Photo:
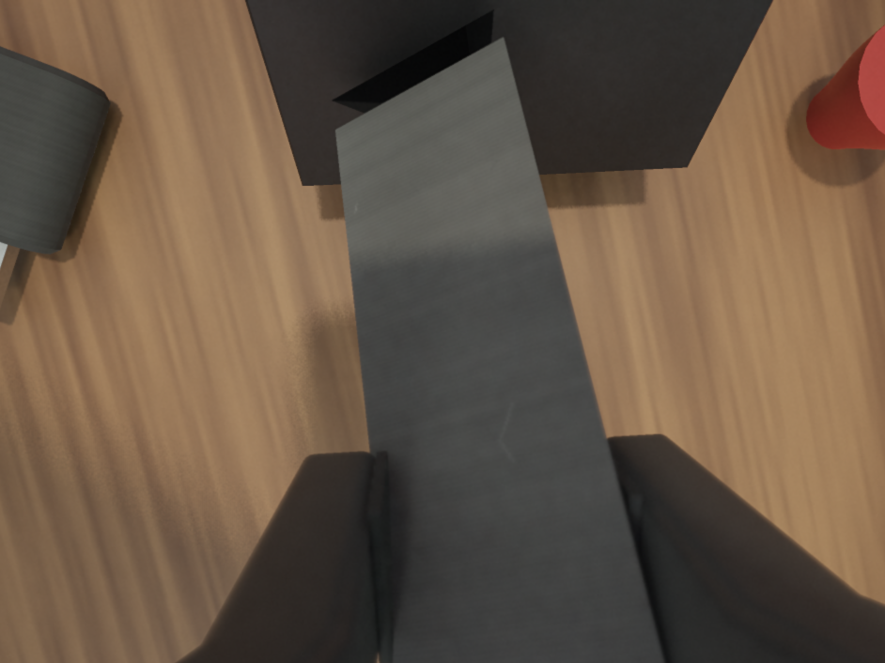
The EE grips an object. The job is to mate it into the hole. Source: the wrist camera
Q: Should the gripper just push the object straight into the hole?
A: No. Tilt the object's tail end 5 deg left and 5 deg towards the camera, pivoting on its tip. Then slide it straight in.
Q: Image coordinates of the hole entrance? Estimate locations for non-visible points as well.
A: (435, 95)
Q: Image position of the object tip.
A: (440, 112)
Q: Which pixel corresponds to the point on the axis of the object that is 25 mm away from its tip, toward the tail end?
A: (467, 253)
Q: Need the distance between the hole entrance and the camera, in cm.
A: 10.2 cm
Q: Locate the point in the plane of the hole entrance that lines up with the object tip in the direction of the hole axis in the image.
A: (438, 93)
